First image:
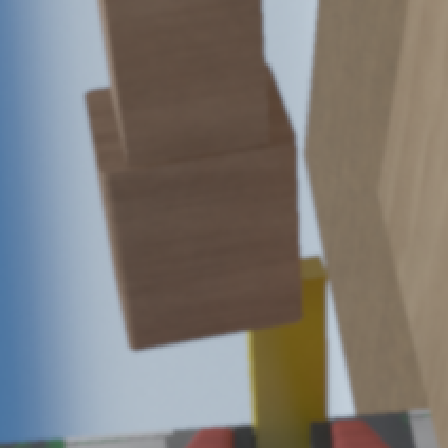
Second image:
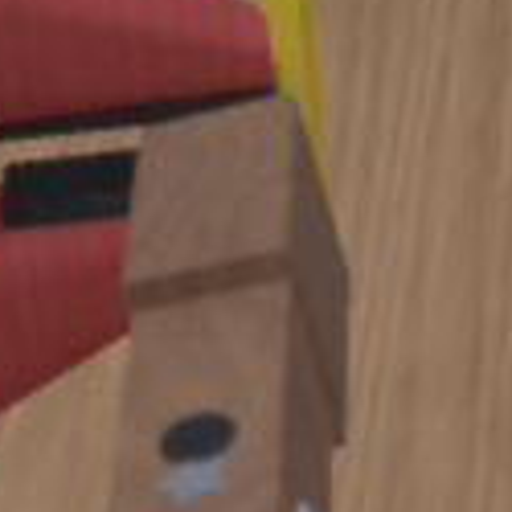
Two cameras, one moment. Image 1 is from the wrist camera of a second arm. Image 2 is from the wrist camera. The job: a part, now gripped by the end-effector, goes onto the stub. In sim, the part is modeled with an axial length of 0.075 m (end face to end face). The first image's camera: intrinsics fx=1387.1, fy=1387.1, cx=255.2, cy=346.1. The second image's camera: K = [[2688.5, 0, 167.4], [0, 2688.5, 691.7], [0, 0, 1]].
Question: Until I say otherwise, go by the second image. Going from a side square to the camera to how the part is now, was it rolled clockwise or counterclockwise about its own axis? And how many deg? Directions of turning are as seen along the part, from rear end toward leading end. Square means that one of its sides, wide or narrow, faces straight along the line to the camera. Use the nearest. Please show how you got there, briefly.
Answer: Across its leading end, its midline runs from (170, 222) to (324, 187)
Square to the camera, that would run from (167, 199) to (327, 211)
So it's rolled about 19° counterclockwise
=> counterclockwise, 19°
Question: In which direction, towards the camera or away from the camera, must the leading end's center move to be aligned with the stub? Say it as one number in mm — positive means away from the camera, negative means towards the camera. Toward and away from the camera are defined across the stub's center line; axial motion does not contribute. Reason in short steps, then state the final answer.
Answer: The second image: leading end at (247, 205), stub at (307, 282)
The first image: leading end at (206, 296), stub at (284, 270)
Let g be the gap along the axis, d the offset away from the second image's camera, and s the offset to the right in the second image
s ≈ -3.5 mm
In the second image it looks -4.9 mm out along the axis: 0.53 g + 0.85 d + 0.02 s = -4.9
In the first image it looks -1.7 mm out along the axis: 0.77 g - 0.02 d + 0.64 s = -1.7
Solving: g = 0.5 mm, d = -6.0 mm
=> 6.0
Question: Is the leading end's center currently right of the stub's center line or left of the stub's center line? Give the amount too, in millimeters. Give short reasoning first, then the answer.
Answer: Leading end at (247, 205), stub at (307, 282)
Gap along the axis ≈ 0.5 mm
Pushed straight on, it lands at (246, 201)
Its miss has a component of 56.1 px left
Scale that way ≈ 16.2 px/mm
Offset = 56.1 / 16.2 = 3.5 mm
=> left, 3.5 mm
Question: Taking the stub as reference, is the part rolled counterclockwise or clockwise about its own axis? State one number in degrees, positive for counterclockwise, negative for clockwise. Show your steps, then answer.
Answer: Across its leading end, its midline runs from (170, 222) to (324, 187)
Matched to the stub, that would run from (169, 220) to (325, 189)
So it's rolled about 2° counterclockwise
=> 2
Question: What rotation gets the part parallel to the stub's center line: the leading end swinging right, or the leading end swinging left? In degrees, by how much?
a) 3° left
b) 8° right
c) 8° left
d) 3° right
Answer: a
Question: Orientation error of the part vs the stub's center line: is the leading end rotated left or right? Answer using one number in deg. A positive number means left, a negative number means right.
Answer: -3
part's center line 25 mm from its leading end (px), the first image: (178, 24)
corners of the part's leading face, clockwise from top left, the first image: (112, 269), (277, 240), (304, 323), (129, 355)
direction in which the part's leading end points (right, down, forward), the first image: [0.05, 0.69, 0.73]
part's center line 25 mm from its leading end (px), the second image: (228, 445)
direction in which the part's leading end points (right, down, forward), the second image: [0.06, -0.65, 0.75]
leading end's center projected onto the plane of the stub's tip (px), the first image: (206, 301)
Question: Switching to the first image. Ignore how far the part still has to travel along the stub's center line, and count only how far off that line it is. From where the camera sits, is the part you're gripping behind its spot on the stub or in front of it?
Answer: In front
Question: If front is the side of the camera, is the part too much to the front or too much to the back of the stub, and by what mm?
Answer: Too much to the front, 3.1 mm.
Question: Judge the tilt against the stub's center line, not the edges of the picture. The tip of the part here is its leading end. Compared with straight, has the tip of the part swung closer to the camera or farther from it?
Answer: farther
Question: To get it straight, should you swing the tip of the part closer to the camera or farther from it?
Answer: closer
